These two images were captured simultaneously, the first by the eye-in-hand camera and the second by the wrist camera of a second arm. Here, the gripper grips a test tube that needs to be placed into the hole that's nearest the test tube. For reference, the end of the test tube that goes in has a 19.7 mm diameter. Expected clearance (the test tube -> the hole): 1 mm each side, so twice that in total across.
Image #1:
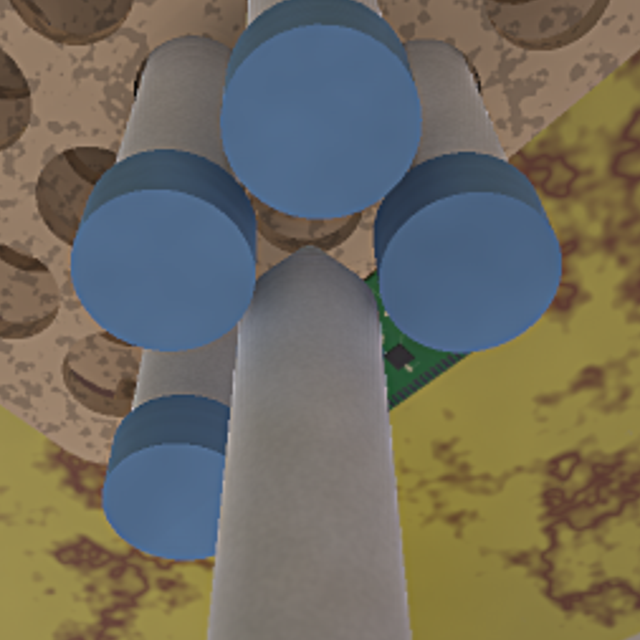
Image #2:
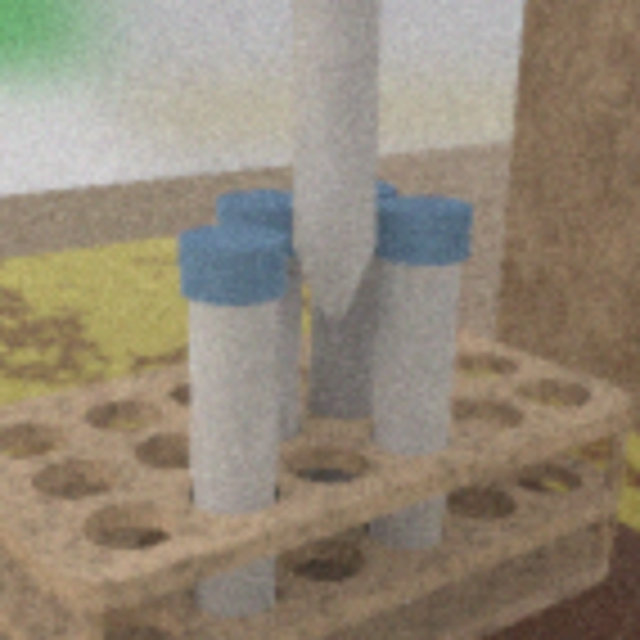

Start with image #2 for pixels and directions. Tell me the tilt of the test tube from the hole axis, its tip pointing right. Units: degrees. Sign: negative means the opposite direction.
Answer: 1
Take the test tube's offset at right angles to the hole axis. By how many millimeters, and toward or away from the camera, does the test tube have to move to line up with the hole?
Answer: 8 mm toward the camera.
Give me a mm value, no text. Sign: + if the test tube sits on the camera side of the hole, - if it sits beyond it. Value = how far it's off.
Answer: -8
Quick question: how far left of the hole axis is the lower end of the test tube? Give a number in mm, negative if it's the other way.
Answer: -1
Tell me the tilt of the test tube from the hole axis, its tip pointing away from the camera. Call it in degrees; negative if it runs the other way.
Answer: 0
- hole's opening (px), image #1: (306, 203)
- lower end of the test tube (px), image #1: (309, 259)
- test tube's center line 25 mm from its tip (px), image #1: (309, 348)
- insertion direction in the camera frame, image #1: [-0.02, -0.61, 0.79]
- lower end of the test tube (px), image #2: (333, 315)
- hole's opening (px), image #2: (327, 463)
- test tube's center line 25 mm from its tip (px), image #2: (334, 214)
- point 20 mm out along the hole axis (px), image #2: (329, 390)
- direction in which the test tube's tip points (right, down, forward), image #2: [0.03, 0.94, 0.35]
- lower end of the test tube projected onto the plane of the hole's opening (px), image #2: (329, 450)
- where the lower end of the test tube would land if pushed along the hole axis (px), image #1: (305, 162)
